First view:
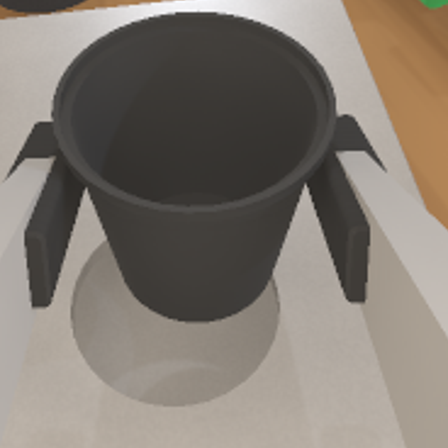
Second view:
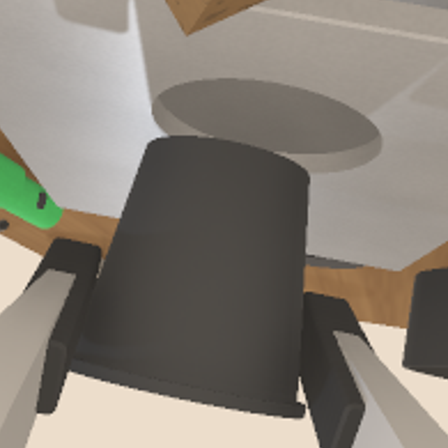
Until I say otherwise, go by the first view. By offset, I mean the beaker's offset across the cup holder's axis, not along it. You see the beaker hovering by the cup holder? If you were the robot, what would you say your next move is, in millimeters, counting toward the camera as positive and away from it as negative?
+7.5 mm

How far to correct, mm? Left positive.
4.4 mm

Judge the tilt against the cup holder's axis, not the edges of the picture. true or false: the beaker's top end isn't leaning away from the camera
false

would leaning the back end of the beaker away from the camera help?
no

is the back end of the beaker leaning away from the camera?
yes
